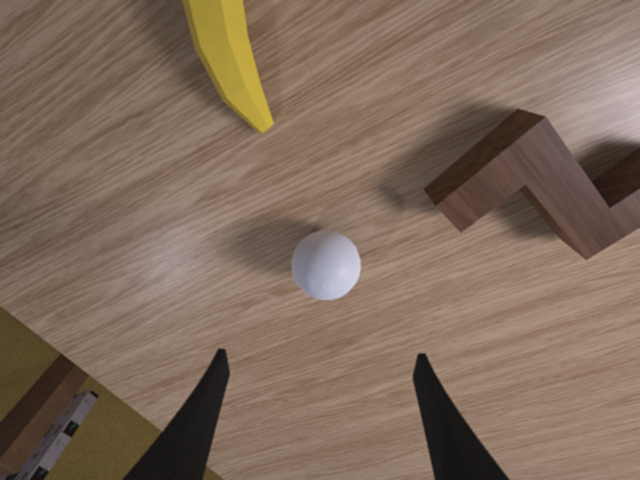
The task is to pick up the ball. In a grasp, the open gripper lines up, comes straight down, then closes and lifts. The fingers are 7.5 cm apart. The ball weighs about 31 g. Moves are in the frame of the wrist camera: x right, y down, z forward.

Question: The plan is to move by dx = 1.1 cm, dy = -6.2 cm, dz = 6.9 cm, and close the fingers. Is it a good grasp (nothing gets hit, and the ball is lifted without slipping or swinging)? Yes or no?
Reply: No

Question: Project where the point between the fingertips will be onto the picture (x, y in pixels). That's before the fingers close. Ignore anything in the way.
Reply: (338, 218)

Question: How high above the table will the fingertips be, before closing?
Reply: 2.5 cm

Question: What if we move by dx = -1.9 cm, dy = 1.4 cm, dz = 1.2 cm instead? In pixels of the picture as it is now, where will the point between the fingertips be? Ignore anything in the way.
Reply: (277, 384)

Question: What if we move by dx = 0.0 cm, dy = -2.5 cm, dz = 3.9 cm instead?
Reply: (320, 286)

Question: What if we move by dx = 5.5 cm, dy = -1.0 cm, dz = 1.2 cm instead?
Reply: (446, 329)

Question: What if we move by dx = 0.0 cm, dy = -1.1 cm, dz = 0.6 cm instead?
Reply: (321, 331)
